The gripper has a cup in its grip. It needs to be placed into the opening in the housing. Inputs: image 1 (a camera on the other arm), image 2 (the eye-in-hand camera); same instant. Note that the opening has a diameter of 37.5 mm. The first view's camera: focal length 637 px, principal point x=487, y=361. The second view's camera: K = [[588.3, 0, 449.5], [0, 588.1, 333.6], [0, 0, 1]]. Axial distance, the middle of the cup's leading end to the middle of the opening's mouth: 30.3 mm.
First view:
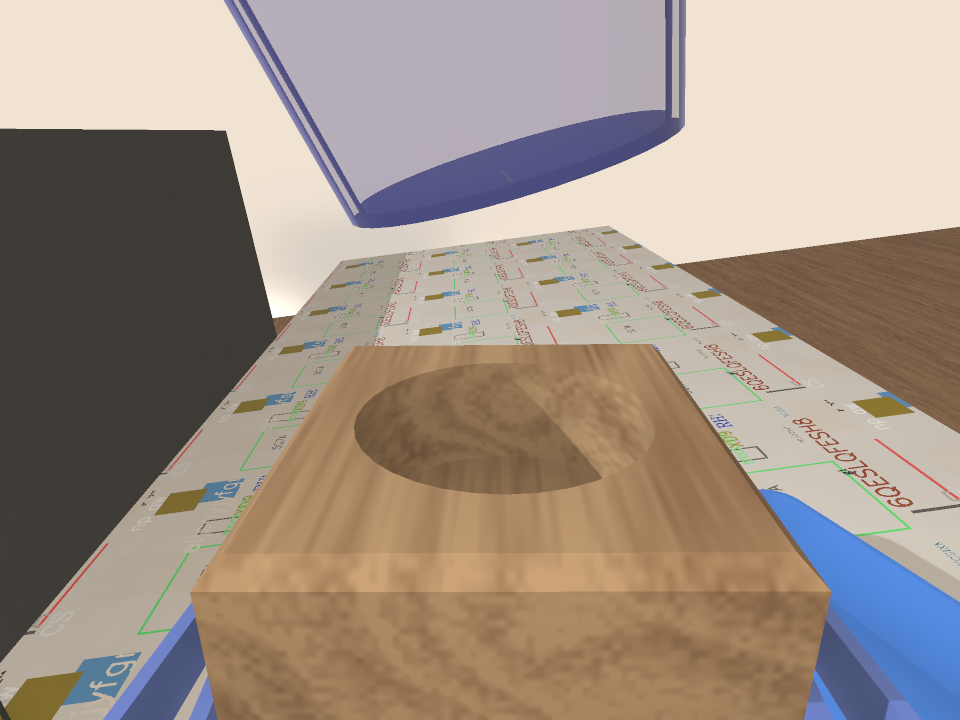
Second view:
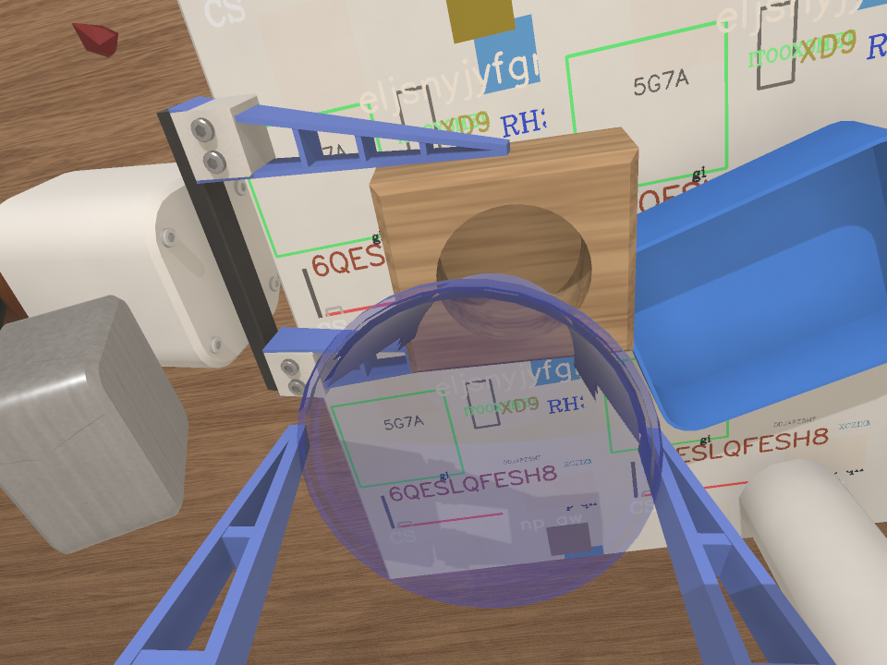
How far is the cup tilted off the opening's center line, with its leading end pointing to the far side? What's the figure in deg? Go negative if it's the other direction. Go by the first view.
4
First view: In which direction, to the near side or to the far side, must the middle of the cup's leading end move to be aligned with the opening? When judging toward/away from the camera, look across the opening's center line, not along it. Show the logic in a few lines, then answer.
The first view: leading end at x=511, y=168, opening at x=503, y=414
The second view: leading end at x=492, y=356, opening at x=513, y=278
Let g be the gap along the axis, d the offset away from the first view's camera, and s the offset to the right in the first view
s ≈ 0.9 mm
In the first view it looks 24.9 mm out along the axis: 0.91 g + 0.42 d = 24.9
In the second view it looks -6.1 mm across the axis (right is positive): 1.0 d - 0.04 s = -6.1
Solving: g = 30.2 mm, d = -6.1 mm
Answer: Far side
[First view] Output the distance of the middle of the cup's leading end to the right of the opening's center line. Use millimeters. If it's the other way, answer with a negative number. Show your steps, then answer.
Leading end at x=511, y=168, opening at x=503, y=414
Gap along the axis ≈ 30.3 mm
Pushed straight in, it lands at x=511, y=436
Its miss has a component of 7.6 px right
Scale that way ≈ 8.17 px/mm
Offset = 7.6 / 8.17 = 0.9 mm
Answer: 0.9
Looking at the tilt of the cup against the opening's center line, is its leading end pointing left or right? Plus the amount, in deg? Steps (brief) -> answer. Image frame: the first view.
Leading end at x=511, y=168
10 mm back along its center line: x=483, y=64
If it were straight, that would be at x=511, y=59
The difference has a component of 27.9 px left
At about 10.46 px/mm, that's 27.9 / 10.46 = 2.7 mm
Its tail end leans asin(2.7 / 10) = 16° that way, so its leading end points right
Answer: 16 degrees right
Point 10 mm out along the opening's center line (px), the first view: x=503, y=339
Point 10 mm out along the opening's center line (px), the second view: x=516, y=298
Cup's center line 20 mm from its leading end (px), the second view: x=484, y=397
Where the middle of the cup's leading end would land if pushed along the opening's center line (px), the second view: x=488, y=284
